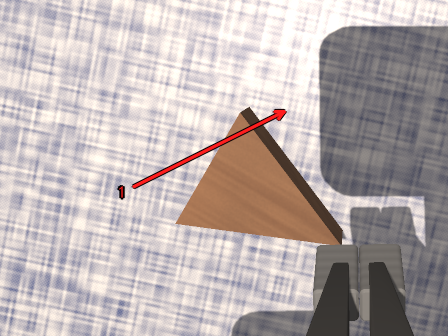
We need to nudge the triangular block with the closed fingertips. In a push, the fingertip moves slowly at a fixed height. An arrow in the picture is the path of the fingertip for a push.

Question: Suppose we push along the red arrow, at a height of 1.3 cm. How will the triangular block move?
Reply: It slides, and turns clockwise by about 30° (seen from above).
